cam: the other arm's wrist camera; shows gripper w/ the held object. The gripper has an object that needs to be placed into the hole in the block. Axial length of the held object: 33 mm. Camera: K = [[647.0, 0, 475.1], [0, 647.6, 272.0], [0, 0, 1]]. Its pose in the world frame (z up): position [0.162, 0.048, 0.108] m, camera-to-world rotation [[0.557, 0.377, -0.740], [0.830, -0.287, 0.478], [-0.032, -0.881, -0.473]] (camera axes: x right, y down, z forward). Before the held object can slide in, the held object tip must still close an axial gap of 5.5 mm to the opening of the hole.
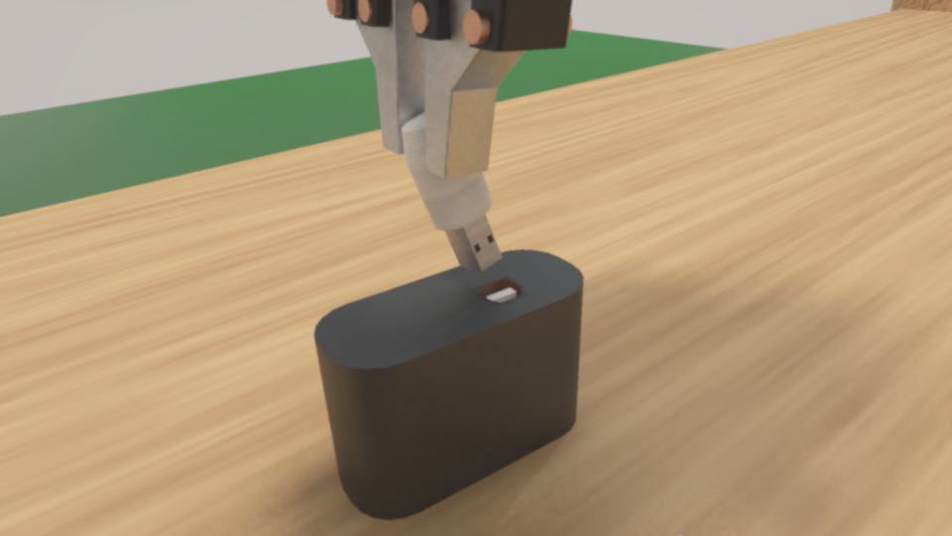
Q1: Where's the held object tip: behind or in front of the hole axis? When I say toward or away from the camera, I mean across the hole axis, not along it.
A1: behind
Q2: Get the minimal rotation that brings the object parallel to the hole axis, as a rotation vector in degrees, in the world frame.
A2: [-18, 5, 0]
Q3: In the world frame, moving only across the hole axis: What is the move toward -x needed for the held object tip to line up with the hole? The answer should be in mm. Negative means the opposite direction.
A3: -5.3
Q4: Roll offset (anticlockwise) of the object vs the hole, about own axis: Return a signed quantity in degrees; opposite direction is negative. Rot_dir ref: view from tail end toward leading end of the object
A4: 0.0
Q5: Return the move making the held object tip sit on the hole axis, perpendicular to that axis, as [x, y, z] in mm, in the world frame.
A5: [5.3, 0.9, 0.0]
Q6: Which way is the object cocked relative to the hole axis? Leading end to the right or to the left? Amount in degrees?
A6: 17.3° right
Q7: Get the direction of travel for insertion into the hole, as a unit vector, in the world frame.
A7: [0.00, 0.00, -1.00]
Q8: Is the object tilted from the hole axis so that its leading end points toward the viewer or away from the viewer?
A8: away
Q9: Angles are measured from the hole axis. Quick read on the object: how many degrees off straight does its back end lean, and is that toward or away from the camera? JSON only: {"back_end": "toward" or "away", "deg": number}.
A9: {"back_end": "toward", "deg": 6.1}
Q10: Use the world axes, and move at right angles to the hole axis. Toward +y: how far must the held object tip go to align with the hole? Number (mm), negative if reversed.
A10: 0.9
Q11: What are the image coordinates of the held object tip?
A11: [483, 260]
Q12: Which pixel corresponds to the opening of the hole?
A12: [501, 291]
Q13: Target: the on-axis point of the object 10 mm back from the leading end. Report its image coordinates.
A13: [467, 222]
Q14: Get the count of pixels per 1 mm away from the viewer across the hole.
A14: 2.3
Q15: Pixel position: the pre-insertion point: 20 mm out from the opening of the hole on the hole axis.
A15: [499, 203]
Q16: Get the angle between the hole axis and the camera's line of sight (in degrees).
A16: 60.1
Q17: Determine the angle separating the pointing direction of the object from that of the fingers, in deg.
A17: 22.2
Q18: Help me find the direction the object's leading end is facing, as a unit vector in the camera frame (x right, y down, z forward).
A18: [0.33, 0.78, 0.53]
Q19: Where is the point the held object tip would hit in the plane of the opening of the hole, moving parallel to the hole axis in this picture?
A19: [483, 282]
